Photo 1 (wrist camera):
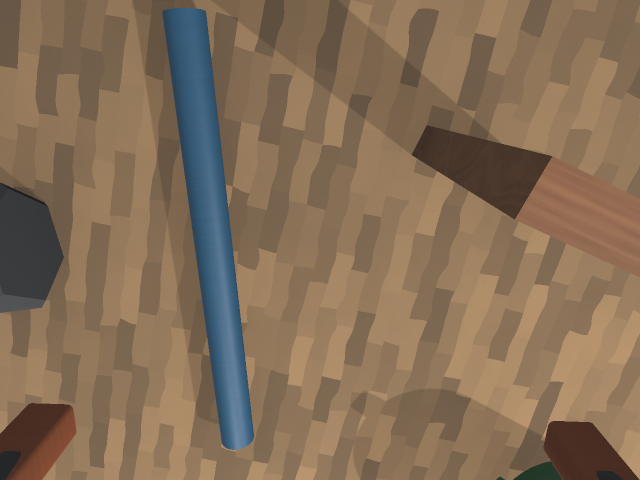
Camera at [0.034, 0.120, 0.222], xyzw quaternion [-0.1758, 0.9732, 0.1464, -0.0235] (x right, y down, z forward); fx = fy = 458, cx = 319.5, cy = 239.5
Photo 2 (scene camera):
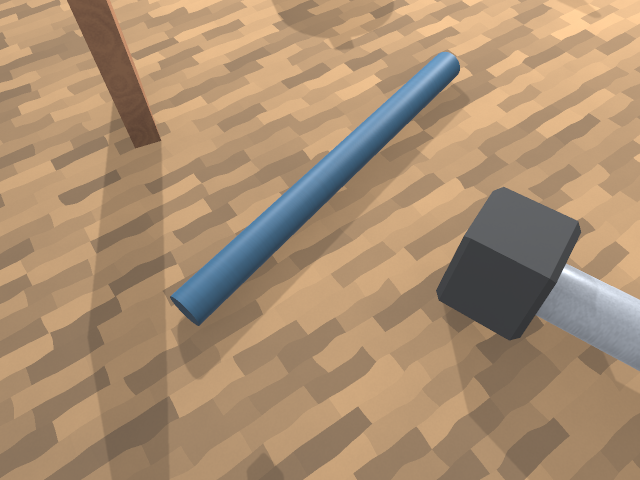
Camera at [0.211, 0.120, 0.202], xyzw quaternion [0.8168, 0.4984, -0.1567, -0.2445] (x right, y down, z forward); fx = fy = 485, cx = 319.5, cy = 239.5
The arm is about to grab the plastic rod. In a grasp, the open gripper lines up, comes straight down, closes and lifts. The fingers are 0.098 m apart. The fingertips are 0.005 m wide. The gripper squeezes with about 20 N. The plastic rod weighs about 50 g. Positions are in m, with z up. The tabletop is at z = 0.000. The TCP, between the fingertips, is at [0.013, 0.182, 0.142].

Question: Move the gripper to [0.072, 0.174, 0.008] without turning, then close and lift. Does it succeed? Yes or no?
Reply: Yes

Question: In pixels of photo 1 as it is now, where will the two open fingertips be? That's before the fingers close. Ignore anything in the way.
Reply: [101, 179] and [309, 186]
